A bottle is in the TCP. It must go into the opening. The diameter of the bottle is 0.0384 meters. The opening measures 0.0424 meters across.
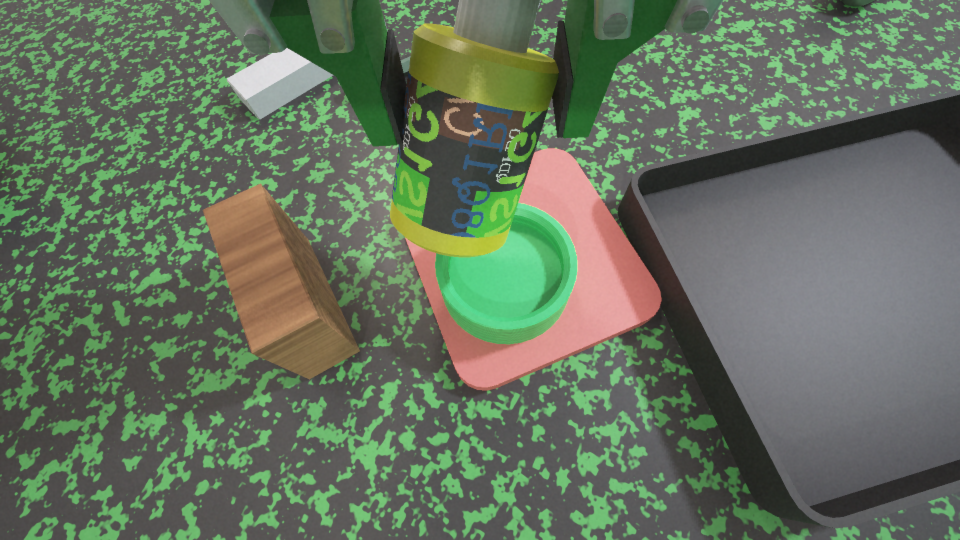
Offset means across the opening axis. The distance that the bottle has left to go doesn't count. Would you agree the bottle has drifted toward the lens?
No
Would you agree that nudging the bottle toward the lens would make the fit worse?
No
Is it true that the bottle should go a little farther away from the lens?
No
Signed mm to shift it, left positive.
-18.5 mm
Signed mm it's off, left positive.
18.5 mm
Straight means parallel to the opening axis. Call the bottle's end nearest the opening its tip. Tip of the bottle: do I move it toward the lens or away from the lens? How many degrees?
Away from the lens, 30°
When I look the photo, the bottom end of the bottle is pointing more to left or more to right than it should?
left
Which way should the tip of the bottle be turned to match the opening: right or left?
Right
